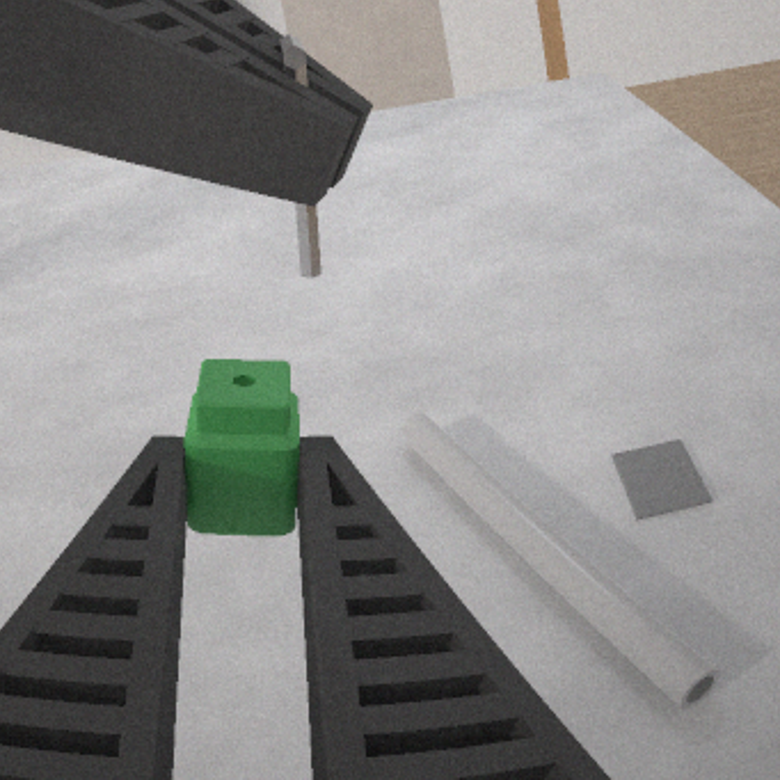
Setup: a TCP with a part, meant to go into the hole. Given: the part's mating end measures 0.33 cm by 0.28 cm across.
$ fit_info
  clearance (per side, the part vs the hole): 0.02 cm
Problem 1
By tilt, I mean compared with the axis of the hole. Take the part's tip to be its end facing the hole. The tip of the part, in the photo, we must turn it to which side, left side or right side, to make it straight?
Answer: left
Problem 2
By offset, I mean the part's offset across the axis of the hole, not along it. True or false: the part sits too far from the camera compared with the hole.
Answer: True
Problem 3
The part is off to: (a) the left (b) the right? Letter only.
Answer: b
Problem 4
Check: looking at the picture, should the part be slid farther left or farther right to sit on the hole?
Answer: Farther left
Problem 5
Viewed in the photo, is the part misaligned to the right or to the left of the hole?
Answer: Right
